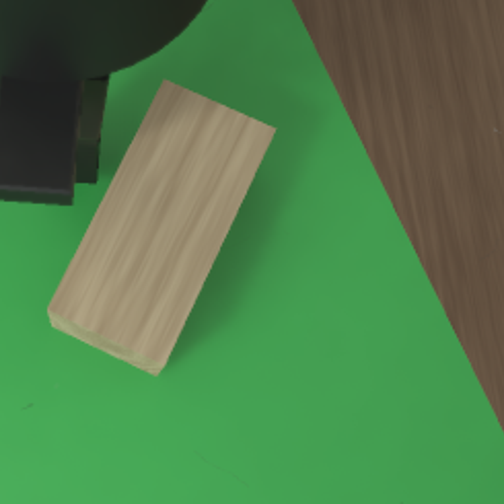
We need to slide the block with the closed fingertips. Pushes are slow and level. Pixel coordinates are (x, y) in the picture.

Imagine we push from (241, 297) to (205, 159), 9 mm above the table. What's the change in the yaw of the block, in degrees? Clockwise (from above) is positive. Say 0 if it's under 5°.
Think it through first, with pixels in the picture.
In the picture, it goes mostly up.
The center of mass is at (160, 231).
The push's line passes right of the center of mass.
Pushing up, right of the center of mass, turns it counterclockwise.
Answer: -27
